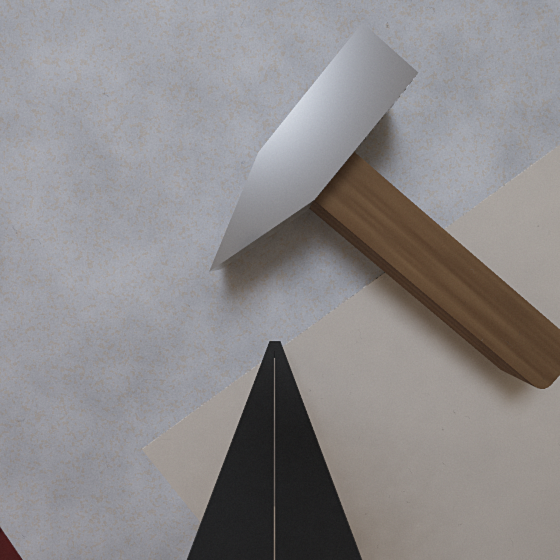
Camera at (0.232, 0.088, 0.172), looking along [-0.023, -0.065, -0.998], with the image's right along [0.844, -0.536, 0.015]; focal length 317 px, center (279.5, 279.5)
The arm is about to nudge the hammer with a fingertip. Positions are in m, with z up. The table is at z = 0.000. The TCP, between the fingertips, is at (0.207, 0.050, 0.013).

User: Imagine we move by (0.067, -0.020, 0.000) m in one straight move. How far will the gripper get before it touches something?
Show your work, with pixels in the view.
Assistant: Path of the gripper's tip: (274, 347) to (406, 310)
Height above the table: 0.013 m to 0.013 m
Nothing is in the way.
Answer: All the way

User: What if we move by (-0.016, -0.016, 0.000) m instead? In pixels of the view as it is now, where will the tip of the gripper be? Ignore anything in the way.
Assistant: (266, 389)

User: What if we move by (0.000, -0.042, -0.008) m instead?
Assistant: (316, 407)

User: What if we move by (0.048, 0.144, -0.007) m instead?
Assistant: (201, 54)

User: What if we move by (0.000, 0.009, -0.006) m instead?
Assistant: (265, 330)
